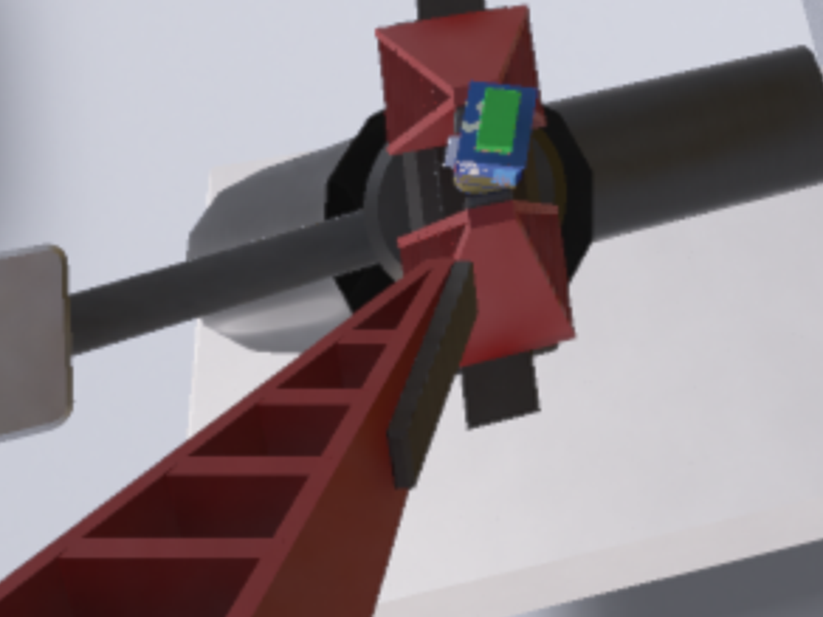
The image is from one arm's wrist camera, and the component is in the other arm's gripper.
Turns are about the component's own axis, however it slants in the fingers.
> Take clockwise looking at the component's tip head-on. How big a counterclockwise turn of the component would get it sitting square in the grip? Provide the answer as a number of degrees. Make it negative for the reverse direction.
17
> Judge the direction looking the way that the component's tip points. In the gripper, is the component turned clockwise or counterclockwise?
Counterclockwise
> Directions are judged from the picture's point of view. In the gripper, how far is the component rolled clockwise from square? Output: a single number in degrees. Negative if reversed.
17
